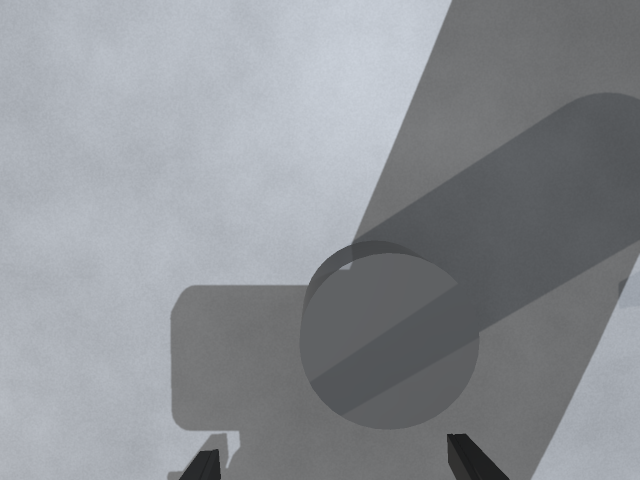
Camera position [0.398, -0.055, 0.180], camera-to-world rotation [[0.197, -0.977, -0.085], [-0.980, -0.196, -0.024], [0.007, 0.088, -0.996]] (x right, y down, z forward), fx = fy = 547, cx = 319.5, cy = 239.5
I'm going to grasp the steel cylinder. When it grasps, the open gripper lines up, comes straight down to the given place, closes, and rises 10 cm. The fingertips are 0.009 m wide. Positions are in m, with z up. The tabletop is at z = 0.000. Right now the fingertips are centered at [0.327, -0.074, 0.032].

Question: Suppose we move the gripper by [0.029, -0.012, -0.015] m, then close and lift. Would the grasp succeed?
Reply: Yes.

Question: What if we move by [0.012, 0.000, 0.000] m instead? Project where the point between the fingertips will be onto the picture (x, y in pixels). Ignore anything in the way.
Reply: [342, 415]
